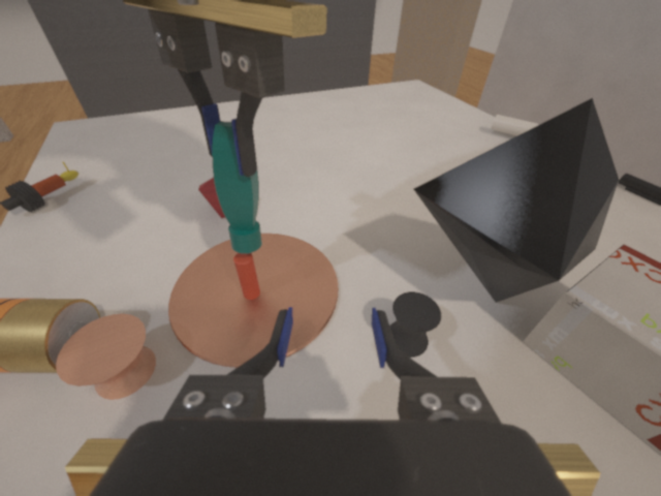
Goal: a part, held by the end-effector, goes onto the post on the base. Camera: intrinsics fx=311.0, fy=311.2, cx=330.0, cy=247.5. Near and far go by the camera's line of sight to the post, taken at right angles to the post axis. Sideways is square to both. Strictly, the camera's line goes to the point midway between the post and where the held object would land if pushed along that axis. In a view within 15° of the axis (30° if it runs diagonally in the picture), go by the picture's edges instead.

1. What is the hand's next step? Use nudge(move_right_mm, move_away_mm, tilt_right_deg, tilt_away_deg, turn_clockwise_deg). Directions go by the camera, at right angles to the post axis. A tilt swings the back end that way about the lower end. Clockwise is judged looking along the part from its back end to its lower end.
nudge(-3.3, -0.5, -3, -6, 0)

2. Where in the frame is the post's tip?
(242, 256)

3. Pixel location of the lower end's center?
(247, 244)

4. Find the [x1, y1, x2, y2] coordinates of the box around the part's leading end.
[231, 236, 262, 254]

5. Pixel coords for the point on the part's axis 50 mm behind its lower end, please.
(232, 145)

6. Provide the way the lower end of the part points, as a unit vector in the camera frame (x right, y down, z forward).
[-0.04, 0.80, 0.60]

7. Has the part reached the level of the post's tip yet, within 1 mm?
no

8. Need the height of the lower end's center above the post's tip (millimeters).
6.9 mm

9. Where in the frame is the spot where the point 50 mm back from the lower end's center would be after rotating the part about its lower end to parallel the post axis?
(225, 151)

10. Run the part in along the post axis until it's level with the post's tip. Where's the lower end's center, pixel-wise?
(249, 254)
